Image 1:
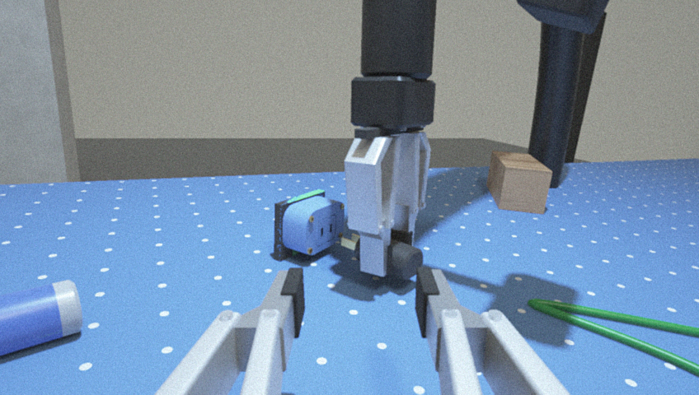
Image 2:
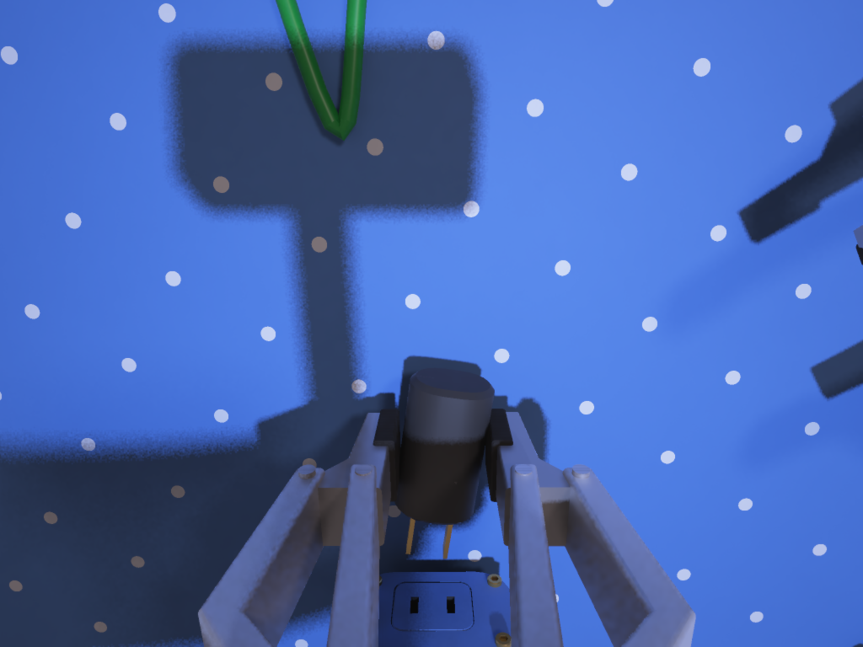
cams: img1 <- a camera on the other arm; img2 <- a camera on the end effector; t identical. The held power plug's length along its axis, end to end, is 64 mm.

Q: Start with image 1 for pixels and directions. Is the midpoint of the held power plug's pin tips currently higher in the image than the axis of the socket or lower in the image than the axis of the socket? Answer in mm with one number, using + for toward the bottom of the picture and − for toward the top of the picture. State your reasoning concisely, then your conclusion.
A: Tip at x=346, y=239, socket at x=326, y=230
Gap along the axis ≈ 19.0 mm
Pushed straight in, it lands at x=327, y=233
Its miss has a component of 2.9 px toward the bottom of the picture
Scale that way ≈ 1.21 px/mm
Offset = 2.9 / 1.21 = 2.4 mm
Answer: 2.4
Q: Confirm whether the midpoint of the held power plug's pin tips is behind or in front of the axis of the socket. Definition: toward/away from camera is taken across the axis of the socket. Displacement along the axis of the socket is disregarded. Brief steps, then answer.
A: Image 1: tip at x=346, y=239, socket at x=326, y=230
Image 2: tip at x=426, y=551, socket at x=432, y=604
Let g be the gap along the axis, d the offset away from image 1's camera, and s the offset downward in image 1
s ≈ 2.4 mm
In image 1 it looks 17.9 mm out along the axis: 0.86 g + 0.52 d = 17.9
In image 2 it looks -1.8 mm across the axis (right is positive): -0.9 d + 0.44 s = -1.8
Solving: g = 18.9 mm, d = 3.2 mm
Answer: Behind
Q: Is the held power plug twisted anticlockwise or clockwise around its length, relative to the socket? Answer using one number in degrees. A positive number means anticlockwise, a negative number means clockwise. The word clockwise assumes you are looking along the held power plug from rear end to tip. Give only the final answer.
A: -1
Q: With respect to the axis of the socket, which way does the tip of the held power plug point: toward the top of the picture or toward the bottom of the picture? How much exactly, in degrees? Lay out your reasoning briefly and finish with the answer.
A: Tip at x=346, y=239
50 mm back along its center line: x=398, y=258
If it were straight, that would be at x=403, y=256
The difference has a component of 3.9 px toward the bottom of the picture
At about 1.35 px/mm, that's 3.9 / 1.35 = 2.9 mm
Its rear end leans asin(2.9 / 50) = 3° that way, so its tip points toward the top of the picture
Answer: Up, 3°
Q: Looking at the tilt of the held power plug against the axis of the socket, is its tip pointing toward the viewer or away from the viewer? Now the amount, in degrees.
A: Away, 8°
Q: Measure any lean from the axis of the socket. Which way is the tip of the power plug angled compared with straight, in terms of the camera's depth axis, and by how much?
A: Away from the camera, 8°
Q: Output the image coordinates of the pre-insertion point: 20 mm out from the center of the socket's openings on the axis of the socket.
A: x=346, y=236
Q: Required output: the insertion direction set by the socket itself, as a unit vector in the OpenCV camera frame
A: [-0.85, -0.20, 0.49]
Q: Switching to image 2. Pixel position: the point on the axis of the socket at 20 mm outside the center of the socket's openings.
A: x=431, y=555
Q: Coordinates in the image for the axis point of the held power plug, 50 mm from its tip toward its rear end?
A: x=447, y=419
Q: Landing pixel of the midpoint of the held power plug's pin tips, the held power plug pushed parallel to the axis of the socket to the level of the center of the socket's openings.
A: x=427, y=597
